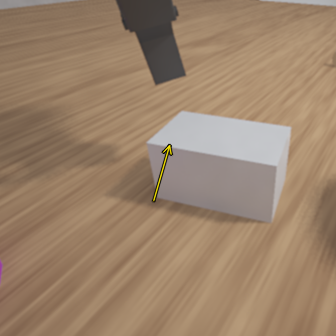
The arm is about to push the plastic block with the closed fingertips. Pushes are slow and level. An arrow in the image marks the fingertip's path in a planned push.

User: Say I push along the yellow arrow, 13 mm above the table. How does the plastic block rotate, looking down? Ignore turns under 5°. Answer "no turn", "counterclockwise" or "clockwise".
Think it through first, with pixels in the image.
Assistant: The push goes from (153, 200) to (169, 145).
In the image, it goes mostly up.
The center of mass is at (223, 163). Projected to the push's height, it's at (223, 170).
The push's line passes left of the center of mass.
Pushing up, left of the center of mass, turns it clockwise.
Answer: clockwise
